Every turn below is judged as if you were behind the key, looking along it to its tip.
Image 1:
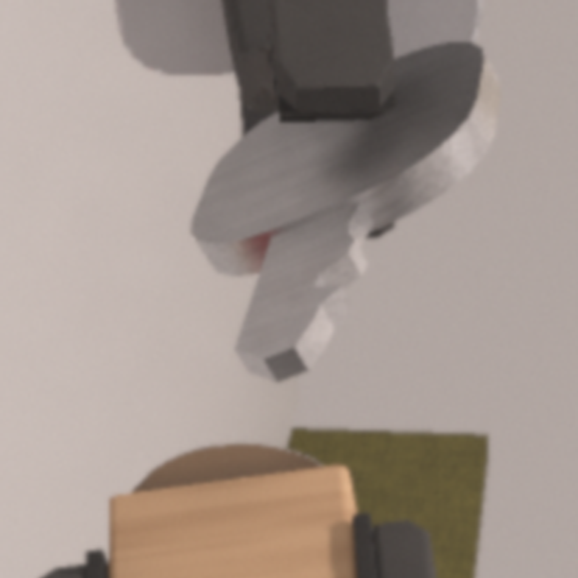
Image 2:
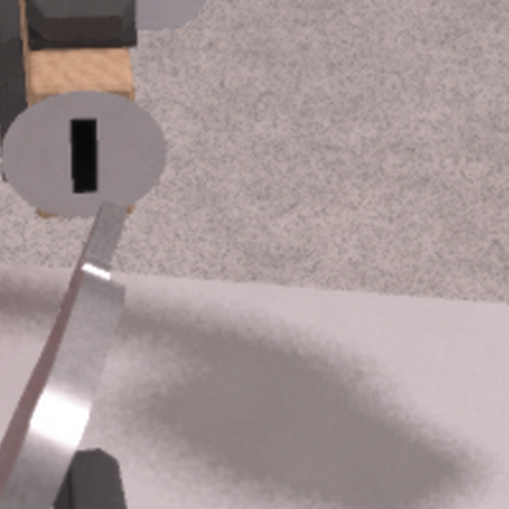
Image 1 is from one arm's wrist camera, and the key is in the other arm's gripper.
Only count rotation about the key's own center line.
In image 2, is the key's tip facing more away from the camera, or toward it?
Away
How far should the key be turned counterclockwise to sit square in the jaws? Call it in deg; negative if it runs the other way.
29
